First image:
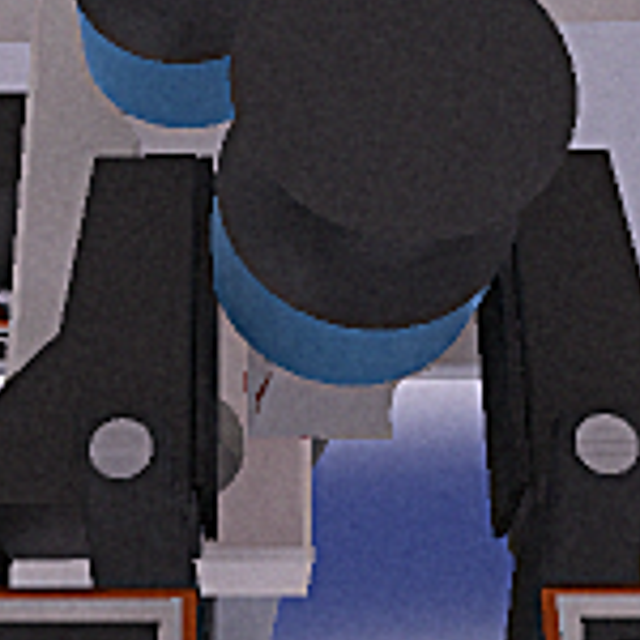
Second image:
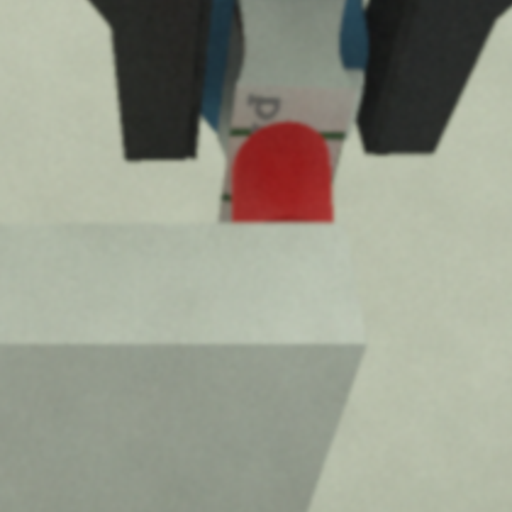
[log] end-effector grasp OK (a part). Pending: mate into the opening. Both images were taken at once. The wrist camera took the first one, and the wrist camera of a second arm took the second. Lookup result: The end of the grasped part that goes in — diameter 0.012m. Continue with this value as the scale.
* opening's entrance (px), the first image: [184, 444]
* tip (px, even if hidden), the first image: [301, 387]
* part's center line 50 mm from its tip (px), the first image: [373, 174]
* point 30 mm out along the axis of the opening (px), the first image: [175, 343]
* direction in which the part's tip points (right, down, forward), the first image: [-0.08, 0.40, 0.91]
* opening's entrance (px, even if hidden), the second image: [181, 325]
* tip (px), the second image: [282, 256]
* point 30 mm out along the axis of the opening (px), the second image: [171, 150]
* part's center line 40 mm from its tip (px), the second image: [276, 44]
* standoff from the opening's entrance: 13 mm
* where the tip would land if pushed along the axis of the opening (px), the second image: [293, 339]
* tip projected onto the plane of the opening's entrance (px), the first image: [296, 429]
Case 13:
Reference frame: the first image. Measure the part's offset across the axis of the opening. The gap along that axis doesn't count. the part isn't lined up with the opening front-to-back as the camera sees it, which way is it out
back, away from the camera
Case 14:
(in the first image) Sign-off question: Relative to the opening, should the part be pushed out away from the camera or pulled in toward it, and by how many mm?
In toward the camera, 2 mm
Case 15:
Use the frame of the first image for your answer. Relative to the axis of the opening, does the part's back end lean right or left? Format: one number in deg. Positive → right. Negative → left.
+4
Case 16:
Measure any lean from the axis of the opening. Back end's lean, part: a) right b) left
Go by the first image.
a
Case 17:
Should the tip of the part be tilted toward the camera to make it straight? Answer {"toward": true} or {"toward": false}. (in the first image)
{"toward": true}
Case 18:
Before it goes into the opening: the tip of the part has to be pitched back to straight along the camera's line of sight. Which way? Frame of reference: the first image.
Toward the lens
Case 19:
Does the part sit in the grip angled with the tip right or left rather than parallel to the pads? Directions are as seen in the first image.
left
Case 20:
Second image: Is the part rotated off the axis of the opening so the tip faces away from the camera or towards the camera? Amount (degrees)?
away, 1°
